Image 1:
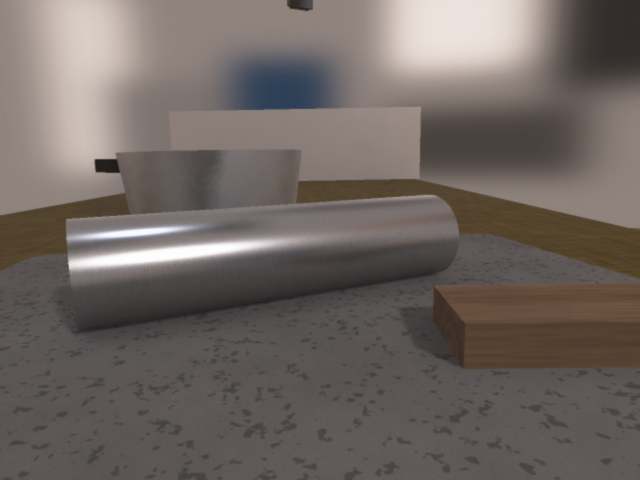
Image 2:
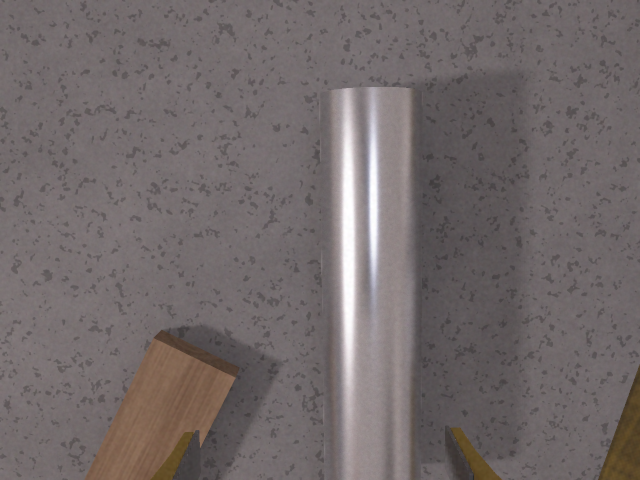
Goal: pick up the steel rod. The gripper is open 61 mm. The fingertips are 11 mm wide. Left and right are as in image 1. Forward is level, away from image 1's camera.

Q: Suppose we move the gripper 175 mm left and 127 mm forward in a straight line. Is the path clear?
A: Yes
